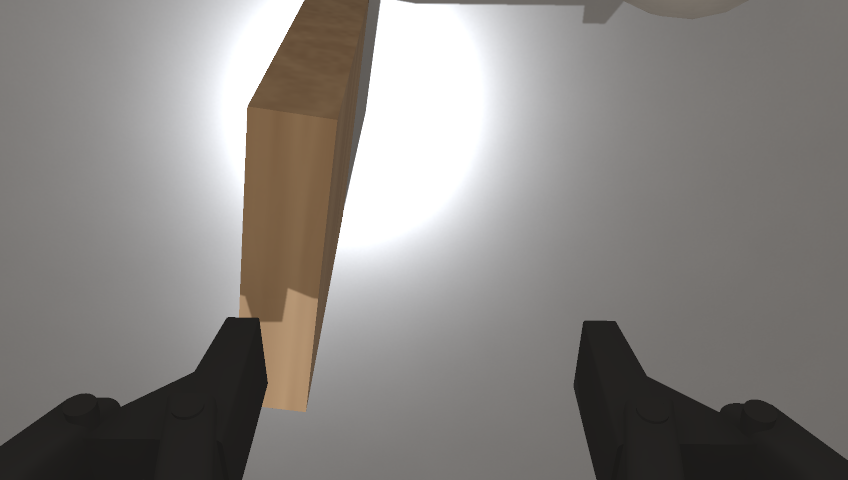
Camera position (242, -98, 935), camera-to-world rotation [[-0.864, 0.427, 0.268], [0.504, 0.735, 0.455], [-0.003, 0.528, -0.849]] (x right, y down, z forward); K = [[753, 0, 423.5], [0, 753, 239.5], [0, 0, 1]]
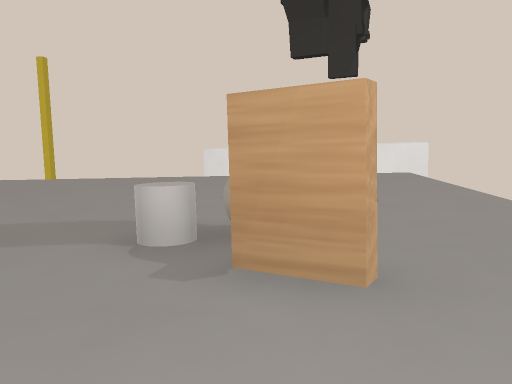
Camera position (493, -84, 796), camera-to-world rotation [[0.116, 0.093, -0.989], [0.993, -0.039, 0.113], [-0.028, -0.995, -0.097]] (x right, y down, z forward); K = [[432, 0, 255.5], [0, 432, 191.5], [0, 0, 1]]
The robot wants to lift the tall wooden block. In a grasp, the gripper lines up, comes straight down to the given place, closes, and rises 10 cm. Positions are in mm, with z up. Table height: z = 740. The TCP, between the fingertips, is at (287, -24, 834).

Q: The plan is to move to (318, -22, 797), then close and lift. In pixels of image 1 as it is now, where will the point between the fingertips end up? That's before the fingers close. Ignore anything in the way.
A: (309, 306)

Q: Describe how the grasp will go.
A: It's held firmly, and lifts cleanly.

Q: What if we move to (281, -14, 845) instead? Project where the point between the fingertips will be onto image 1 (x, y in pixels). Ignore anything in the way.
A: (481, 425)

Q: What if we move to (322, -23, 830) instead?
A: (266, 415)

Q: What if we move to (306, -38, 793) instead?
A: (313, 223)

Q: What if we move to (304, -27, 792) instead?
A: (350, 254)

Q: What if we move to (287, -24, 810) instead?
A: (421, 277)
